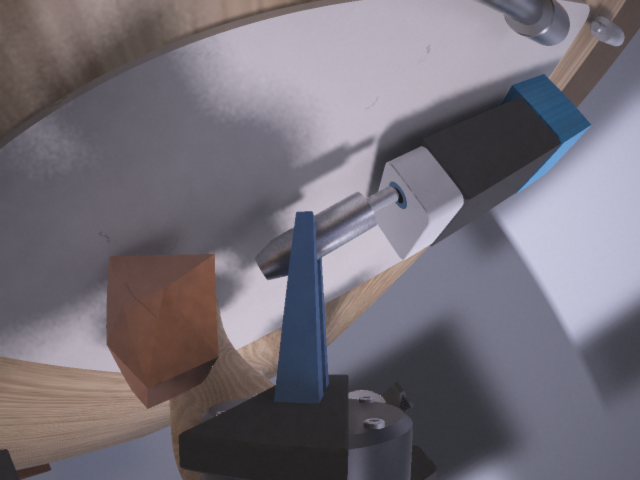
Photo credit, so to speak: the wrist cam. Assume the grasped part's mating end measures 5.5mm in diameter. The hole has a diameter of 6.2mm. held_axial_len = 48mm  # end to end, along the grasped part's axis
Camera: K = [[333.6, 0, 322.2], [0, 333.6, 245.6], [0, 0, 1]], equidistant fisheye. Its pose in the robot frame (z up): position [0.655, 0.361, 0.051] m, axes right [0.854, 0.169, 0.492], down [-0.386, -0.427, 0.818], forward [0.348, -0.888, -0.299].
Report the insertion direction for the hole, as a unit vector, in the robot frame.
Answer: [0.98, 0.21, 0.00]

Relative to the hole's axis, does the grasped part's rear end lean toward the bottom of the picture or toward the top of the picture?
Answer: down

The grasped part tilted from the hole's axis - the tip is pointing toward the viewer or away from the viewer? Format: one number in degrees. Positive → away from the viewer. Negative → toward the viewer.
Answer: -4

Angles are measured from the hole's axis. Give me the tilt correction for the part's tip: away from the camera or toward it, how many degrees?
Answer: Away from the camera, 4°

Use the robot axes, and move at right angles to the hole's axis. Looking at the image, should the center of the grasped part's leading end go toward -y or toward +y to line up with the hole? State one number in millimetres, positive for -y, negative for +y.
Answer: 6.6

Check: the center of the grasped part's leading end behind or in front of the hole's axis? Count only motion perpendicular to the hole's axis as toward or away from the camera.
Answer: in front

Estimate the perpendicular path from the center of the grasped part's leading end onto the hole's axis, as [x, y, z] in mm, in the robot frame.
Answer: [1.4, -6.6, -1.0]

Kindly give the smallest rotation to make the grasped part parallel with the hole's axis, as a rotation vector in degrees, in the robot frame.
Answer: [0, 0, -4]

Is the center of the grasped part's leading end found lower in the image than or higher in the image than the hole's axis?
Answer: higher

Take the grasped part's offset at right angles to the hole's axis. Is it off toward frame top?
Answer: Yes

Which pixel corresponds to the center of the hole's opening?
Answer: (397, 195)

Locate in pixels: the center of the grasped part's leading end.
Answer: (395, 192)

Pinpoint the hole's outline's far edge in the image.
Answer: (394, 197)

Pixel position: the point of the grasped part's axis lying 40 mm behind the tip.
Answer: (284, 255)

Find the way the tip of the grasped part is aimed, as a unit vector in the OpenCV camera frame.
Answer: [0.86, -0.50, 0.08]

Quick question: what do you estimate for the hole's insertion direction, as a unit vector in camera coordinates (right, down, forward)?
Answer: [0.87, -0.47, 0.15]

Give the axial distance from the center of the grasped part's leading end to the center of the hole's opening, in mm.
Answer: 3.3 mm

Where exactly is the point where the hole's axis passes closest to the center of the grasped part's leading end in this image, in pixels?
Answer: (389, 199)
